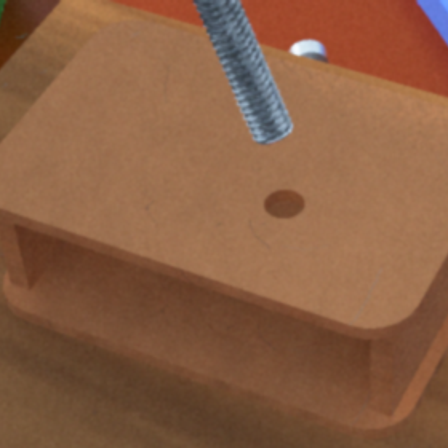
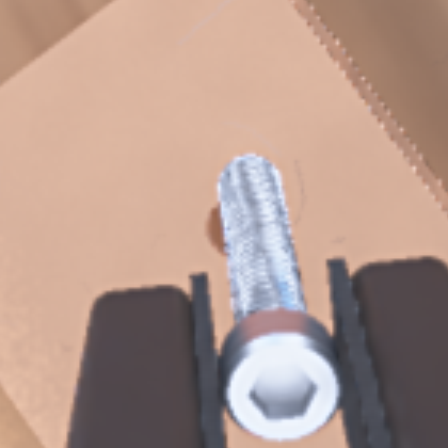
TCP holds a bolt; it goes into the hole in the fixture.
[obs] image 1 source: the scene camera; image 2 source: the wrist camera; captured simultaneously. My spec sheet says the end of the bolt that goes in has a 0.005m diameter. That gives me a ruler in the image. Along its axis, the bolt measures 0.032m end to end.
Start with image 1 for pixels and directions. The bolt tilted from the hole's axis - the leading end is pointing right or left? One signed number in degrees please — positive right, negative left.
18
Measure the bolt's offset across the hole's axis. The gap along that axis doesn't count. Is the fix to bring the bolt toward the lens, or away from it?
Away from the lens, 5.9 mm.
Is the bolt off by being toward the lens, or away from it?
Toward the lens, 5.9 mm.
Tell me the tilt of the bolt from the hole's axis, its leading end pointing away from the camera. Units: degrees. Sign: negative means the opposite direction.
-15
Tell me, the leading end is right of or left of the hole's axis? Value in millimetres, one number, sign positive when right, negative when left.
-0.8
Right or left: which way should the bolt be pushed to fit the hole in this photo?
It should be pushed to the right.
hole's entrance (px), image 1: (284, 204)
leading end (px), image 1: (274, 134)
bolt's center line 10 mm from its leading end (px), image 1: (242, 60)
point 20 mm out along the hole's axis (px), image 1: (278, 81)
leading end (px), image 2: (249, 182)
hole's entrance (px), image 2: (235, 228)
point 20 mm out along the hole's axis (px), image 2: (202, 248)
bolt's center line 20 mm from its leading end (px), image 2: (268, 301)
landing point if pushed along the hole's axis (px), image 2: (273, 170)
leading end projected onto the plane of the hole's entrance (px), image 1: (280, 237)
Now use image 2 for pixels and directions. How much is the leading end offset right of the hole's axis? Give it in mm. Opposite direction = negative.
3.2
